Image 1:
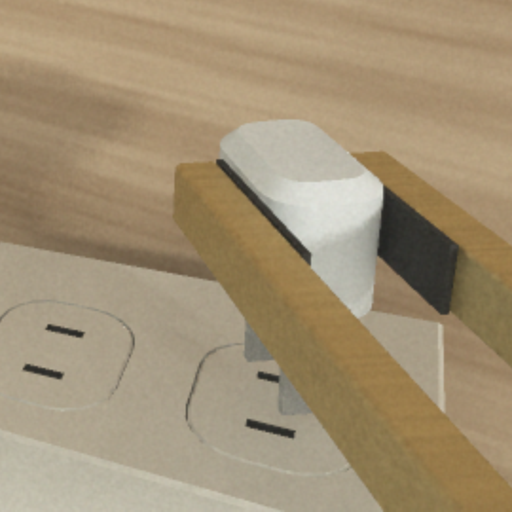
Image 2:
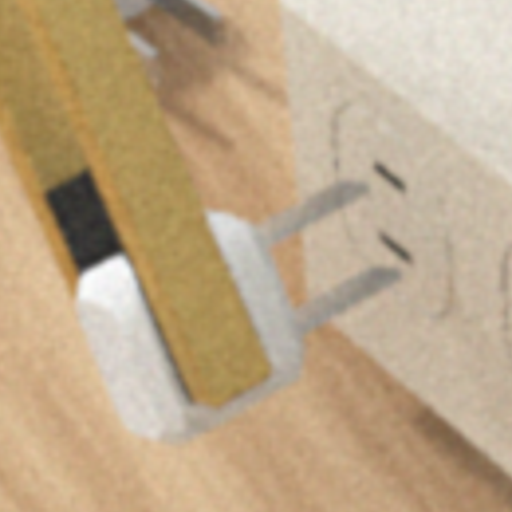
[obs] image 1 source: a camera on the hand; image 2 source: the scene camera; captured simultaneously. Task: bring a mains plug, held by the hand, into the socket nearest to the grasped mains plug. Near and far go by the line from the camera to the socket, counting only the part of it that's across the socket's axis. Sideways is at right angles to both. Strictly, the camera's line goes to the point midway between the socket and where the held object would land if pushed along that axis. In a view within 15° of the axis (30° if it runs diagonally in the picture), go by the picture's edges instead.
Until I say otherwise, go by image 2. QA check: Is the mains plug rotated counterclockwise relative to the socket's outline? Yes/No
Yes
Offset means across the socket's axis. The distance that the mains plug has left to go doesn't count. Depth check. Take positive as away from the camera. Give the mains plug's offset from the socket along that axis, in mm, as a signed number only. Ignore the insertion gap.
+2
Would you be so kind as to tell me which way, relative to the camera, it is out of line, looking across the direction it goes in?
Away from the camera
